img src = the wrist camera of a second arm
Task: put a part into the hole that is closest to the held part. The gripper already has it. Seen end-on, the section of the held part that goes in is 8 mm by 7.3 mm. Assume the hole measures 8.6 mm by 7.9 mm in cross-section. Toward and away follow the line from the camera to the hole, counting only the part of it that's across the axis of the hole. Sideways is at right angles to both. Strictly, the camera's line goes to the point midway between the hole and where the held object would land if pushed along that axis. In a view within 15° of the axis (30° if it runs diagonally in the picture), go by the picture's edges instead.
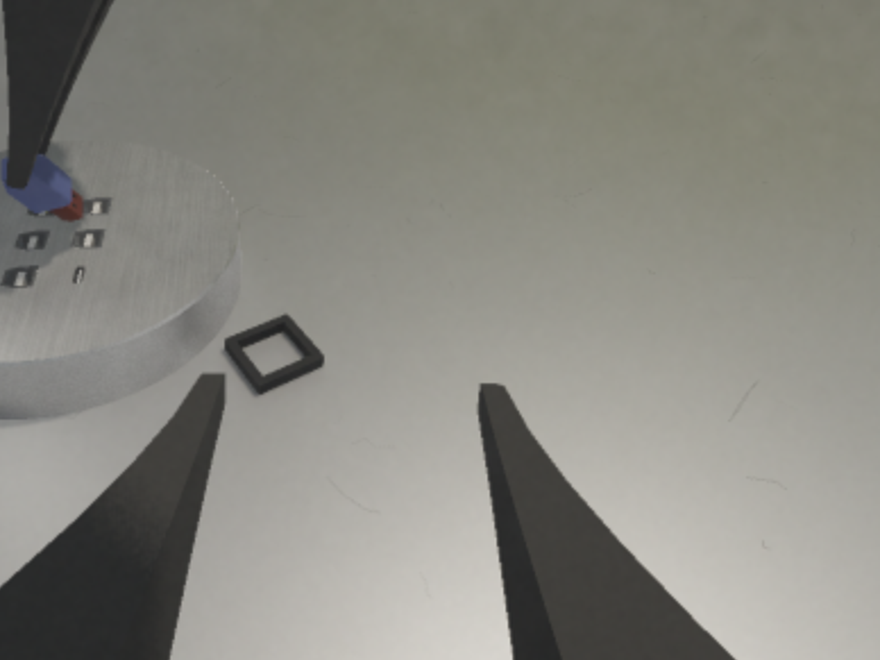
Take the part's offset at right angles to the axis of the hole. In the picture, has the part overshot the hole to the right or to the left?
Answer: It has overshot to the left.

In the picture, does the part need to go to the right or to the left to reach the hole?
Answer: It needs to go to the right.

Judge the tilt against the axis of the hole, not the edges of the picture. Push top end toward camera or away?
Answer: away

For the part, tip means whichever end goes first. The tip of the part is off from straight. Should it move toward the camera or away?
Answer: toward

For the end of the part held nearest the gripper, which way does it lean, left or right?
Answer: left

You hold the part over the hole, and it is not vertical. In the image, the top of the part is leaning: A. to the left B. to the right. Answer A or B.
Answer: A
